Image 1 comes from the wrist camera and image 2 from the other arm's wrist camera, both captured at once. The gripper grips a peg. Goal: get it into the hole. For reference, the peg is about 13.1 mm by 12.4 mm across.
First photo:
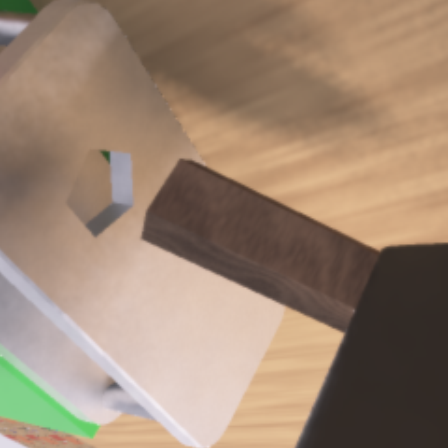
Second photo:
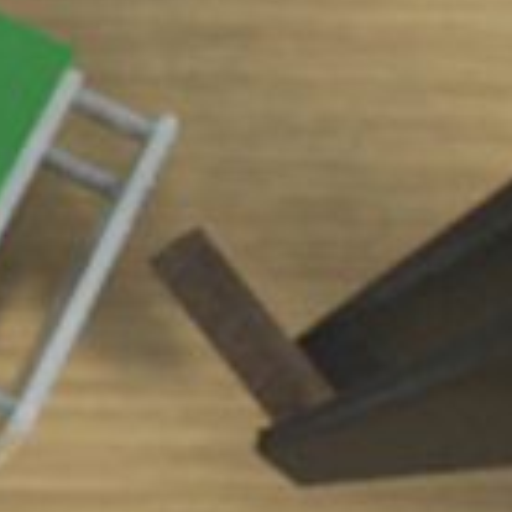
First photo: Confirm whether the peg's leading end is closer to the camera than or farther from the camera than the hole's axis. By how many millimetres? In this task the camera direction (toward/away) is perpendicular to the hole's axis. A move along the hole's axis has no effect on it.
Closer, 2.5 mm
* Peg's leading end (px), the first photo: (165, 194)
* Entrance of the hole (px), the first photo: (103, 189)
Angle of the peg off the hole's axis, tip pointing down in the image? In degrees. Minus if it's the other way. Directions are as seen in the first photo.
-17
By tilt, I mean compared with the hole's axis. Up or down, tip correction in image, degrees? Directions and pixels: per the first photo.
Down 17°
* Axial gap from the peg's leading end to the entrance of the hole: 12.1 mm
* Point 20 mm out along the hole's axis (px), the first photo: (225, 210)
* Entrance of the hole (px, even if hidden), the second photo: (117, 231)
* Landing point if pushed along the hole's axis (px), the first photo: (92, 182)
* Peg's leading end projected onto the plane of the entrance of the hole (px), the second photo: (122, 220)
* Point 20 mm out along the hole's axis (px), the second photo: (202, 273)
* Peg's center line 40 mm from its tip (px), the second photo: (293, 396)
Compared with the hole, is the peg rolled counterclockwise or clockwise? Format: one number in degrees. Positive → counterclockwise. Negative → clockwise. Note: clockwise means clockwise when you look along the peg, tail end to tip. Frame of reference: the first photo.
-4
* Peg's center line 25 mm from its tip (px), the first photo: (330, 273)
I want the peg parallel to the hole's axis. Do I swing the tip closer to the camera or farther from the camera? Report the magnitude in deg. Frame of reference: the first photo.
Farther, 26 deg
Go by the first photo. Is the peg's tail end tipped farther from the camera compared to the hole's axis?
Yes
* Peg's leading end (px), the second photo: (173, 246)
